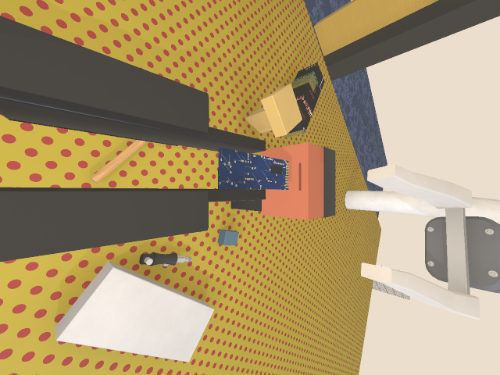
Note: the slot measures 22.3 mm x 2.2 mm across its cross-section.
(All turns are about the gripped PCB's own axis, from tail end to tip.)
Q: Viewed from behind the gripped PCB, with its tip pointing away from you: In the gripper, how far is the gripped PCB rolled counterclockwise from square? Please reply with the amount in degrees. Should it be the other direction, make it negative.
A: 0
